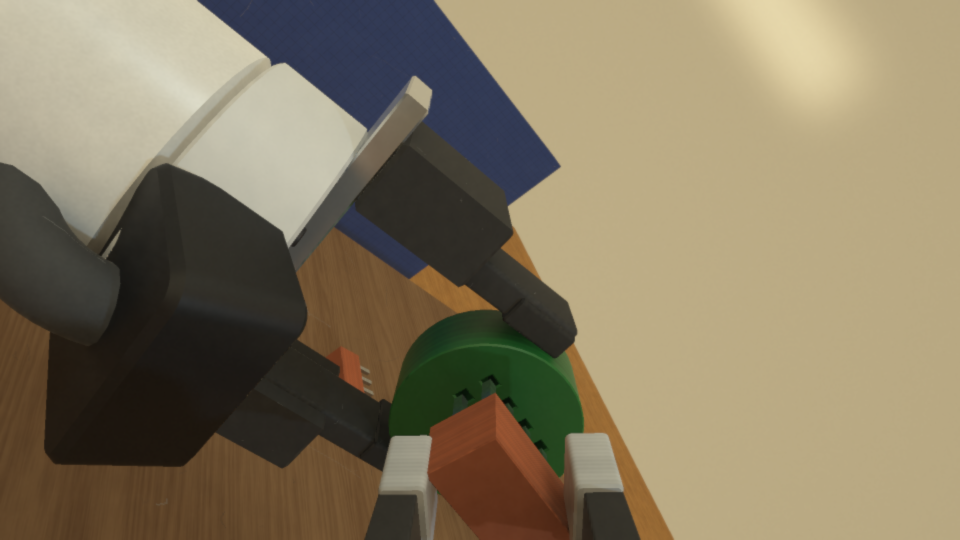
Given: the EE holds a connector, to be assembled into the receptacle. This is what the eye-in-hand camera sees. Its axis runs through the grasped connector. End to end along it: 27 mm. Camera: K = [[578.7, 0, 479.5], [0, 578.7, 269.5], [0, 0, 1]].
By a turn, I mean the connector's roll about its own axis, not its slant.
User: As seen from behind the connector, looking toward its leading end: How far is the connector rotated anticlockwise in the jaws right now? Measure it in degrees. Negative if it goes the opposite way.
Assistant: 31.2
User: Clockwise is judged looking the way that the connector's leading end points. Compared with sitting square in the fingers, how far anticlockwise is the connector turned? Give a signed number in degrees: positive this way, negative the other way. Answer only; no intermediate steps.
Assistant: 31.2
